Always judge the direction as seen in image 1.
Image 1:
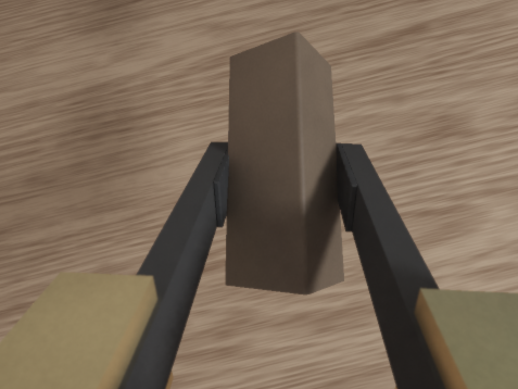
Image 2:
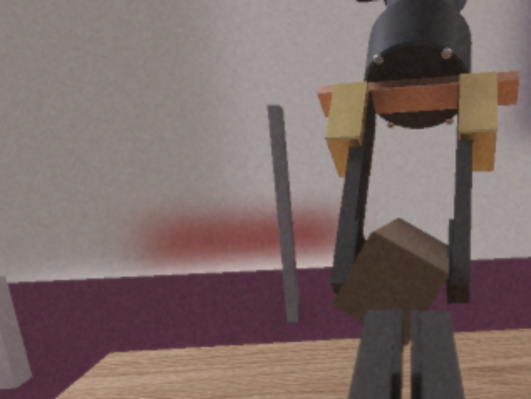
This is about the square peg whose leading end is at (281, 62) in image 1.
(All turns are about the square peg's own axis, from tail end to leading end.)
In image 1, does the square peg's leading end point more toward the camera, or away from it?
Away
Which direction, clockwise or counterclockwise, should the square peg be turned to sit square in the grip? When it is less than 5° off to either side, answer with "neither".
Clockwise
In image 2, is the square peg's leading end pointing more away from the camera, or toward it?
Toward
